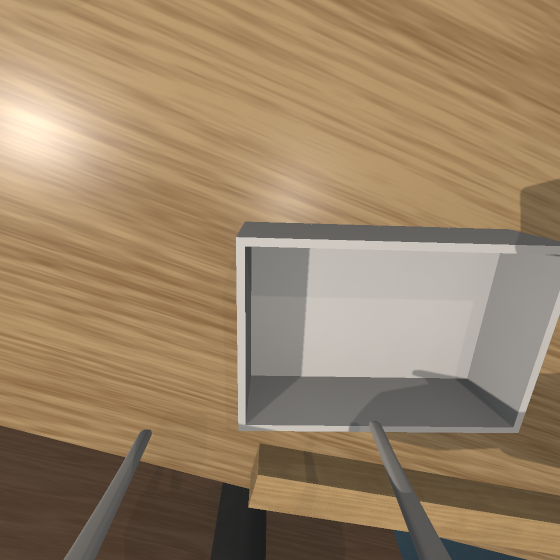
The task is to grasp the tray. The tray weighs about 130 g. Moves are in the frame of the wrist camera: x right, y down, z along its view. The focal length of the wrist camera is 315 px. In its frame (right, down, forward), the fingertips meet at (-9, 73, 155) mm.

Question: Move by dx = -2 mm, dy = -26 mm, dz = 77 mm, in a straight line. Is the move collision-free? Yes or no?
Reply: No

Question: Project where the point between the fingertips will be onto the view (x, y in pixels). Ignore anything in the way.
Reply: (264, 343)
